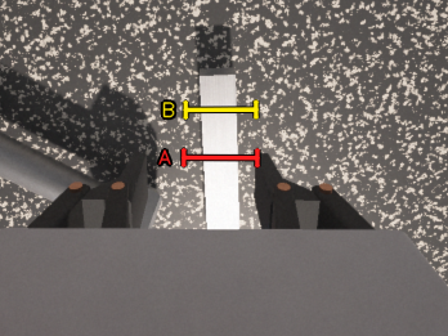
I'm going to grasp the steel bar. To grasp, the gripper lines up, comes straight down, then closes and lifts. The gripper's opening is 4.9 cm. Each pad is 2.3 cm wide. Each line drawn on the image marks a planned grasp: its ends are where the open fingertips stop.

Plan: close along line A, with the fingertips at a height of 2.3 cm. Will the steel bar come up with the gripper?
No
